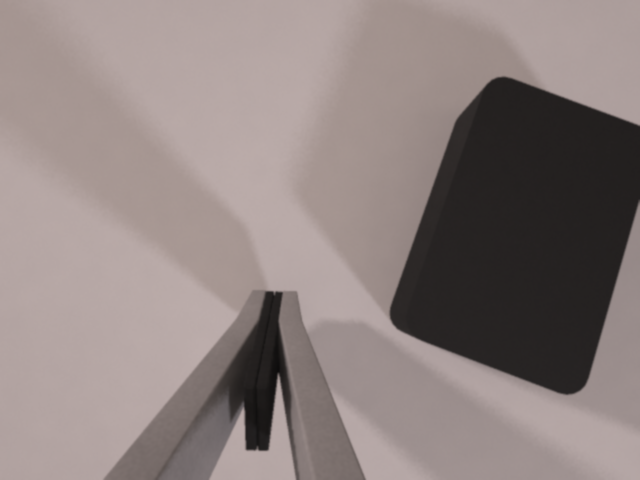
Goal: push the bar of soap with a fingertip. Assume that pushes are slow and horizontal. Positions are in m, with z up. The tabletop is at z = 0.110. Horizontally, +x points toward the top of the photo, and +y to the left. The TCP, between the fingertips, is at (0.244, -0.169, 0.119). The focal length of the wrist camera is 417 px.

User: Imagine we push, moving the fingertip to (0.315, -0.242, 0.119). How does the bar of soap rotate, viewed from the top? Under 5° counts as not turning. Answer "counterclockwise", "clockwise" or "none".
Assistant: clockwise

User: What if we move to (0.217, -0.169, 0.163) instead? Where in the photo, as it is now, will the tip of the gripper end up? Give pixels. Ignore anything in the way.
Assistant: (254, 473)

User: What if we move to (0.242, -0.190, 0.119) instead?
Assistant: (344, 320)

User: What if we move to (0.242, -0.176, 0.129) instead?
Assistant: (298, 323)
